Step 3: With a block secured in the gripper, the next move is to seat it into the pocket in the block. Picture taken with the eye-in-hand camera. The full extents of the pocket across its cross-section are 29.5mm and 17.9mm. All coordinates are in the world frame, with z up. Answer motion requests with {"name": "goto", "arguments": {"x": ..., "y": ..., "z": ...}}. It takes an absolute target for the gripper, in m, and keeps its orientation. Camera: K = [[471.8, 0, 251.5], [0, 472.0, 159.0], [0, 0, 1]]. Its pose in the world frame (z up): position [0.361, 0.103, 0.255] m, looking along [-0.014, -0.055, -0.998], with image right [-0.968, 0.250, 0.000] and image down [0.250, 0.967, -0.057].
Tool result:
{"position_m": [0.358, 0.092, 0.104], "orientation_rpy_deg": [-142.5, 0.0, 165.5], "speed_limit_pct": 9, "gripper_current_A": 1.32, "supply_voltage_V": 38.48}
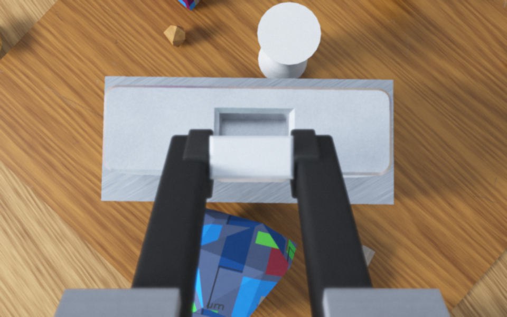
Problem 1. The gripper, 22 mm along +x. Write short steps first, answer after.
Now at [0.358, 0.092, 0.104]
Move by [0.022, 0.000, 0.000]
x: 0.358 + 0.022 = 0.380
y: 0.092 + 0.000 = 0.092
z: 0.104 + 0.000 = 0.104
So: {"name": "goto", "arguments": {"x": 0.380, "y": 0.092, "z": 0.104}}
